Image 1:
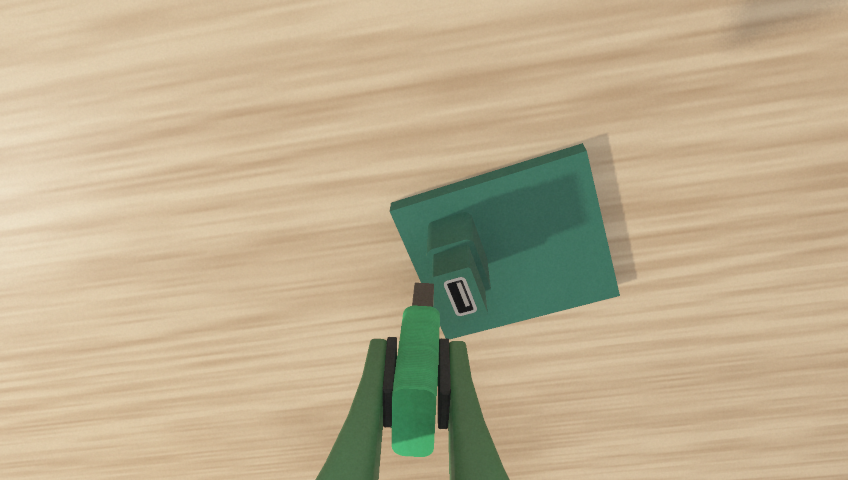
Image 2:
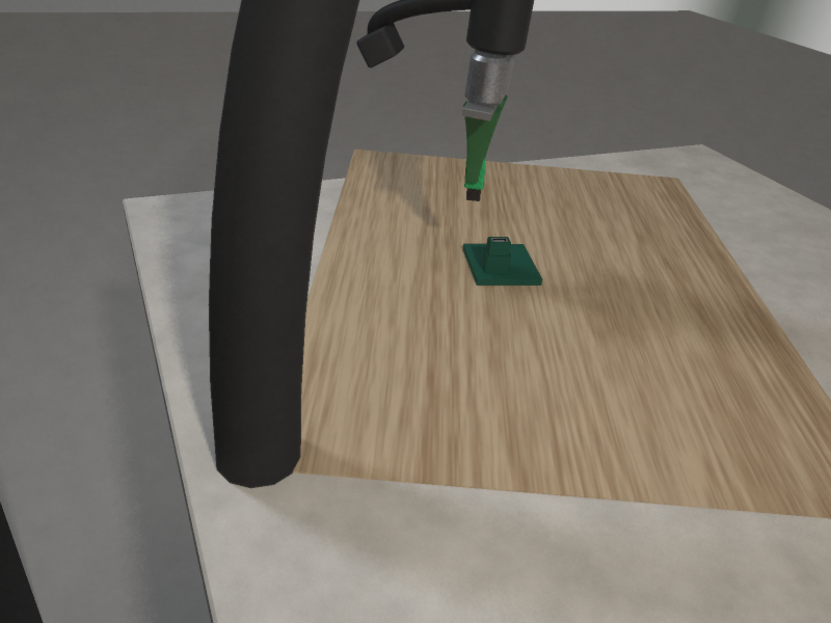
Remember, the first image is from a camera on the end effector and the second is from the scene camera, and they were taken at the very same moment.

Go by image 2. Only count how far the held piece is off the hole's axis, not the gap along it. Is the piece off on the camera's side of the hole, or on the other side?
the camera's side

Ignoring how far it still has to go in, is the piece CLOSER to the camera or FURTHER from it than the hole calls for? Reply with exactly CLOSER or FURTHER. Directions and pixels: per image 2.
CLOSER

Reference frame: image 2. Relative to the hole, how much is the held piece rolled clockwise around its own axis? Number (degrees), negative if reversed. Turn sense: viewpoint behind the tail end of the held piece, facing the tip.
+21

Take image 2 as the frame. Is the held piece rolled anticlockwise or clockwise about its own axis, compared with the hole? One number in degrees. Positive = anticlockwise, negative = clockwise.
-21

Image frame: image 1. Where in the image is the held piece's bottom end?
[423, 304]

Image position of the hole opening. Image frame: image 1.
[460, 296]

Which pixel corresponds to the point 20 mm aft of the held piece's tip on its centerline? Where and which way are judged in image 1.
[418, 361]

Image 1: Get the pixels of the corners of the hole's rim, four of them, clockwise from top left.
[446, 283], [462, 279], [474, 309], [459, 313]

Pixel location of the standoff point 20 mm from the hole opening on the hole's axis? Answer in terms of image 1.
[462, 339]

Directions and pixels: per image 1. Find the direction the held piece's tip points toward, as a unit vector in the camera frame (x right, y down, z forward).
[0.05, -0.48, 0.88]

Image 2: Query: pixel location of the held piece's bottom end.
[473, 199]

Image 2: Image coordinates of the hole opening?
[499, 239]

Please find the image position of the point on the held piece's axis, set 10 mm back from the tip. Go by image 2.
[473, 189]

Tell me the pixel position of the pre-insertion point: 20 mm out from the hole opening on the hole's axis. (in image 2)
[502, 220]

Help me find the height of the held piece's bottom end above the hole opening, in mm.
40.0

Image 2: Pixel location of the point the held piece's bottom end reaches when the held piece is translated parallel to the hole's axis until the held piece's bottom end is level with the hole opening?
[467, 239]

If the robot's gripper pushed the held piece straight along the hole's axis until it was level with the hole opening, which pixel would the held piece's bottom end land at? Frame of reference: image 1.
[426, 219]
